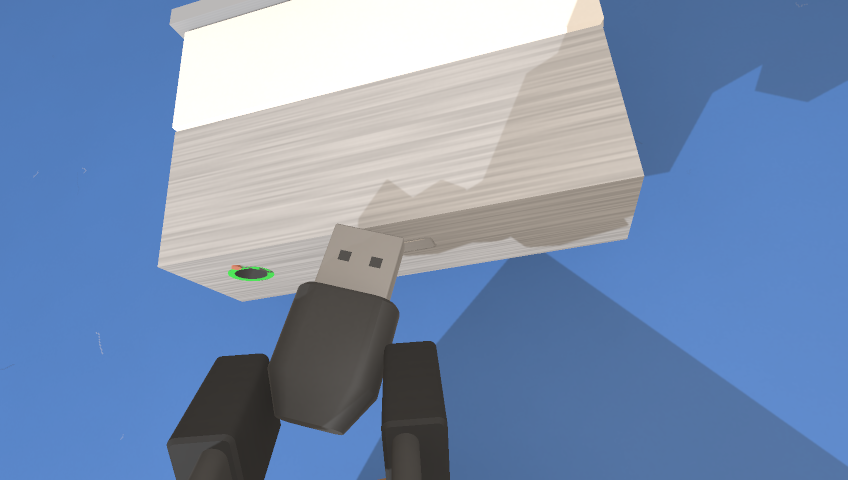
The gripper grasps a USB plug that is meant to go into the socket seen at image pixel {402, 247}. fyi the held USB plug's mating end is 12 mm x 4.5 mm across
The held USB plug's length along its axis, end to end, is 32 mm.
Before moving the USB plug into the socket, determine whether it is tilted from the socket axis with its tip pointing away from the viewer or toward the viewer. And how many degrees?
away, 6 degrees
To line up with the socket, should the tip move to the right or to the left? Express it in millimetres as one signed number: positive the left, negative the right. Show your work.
Tip at (370, 236), socket at (402, 247)
Gap along the axis ≈ 3.2 mm
Pushed straight in, it lands at (370, 219)
Its miss has a component of 30.3 px to the left
Scale that way ≈ 5.33 px/mm
Offset = 30.3 / 5.33 = 5.7 mm
Answer: -5.7
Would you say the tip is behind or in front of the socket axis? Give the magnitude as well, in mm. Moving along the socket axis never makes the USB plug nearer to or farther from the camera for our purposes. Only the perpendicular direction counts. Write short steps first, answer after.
Tip at (370, 236), socket at (402, 247)
Gap along the axis ≈ 3.2 mm
Pushed straight in, it lands at (370, 219)
Its miss has a component of 29.4 px toward the viewer
Scale that way ≈ 2.11 px/mm
Offset = 29.4 / 2.11 = 13.9 mm
Answer: in front, 13.9 mm
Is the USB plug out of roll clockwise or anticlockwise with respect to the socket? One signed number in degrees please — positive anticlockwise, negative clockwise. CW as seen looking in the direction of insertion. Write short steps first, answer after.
Across its tip, its midline runs from (337, 229) to (404, 243)
Matched to the socket, that would run from (340, 234) to (403, 238)
So it's rolled about 16° clockwise
Answer: -16
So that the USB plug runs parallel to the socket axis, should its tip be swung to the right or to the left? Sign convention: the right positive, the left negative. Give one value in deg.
-18
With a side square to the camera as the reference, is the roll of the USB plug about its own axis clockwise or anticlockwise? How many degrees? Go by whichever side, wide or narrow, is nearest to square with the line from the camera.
anticlockwise, 13 degrees
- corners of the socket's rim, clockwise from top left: (368, 248), (429, 237), (435, 246), (377, 256)
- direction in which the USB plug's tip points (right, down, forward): [0.23, -0.85, 0.48]
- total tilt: 19 degrees
